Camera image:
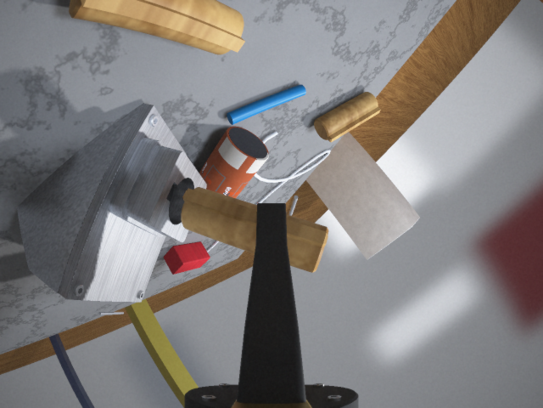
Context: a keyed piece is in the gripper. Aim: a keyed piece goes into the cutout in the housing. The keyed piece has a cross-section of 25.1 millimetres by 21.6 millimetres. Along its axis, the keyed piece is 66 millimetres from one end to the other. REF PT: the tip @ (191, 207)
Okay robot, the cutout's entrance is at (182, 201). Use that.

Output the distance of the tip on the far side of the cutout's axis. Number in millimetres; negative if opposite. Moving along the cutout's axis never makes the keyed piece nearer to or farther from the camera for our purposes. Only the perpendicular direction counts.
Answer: -0.3
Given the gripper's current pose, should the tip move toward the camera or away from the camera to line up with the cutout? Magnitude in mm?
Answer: 0.3 mm away
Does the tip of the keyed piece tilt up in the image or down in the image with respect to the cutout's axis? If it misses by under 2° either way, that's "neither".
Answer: neither
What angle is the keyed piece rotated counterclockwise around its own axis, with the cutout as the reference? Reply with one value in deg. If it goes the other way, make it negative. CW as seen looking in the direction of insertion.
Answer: -10.7
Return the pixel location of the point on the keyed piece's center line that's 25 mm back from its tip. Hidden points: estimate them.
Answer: (237, 223)
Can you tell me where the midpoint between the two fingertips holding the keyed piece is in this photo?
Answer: (271, 226)
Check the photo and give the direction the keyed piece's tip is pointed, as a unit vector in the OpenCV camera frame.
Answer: [-0.94, -0.29, 0.16]
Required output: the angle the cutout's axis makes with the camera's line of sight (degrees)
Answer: 63.5
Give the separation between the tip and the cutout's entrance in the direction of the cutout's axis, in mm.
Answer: 6.0
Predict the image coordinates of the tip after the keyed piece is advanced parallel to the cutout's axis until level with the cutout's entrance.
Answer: (181, 203)
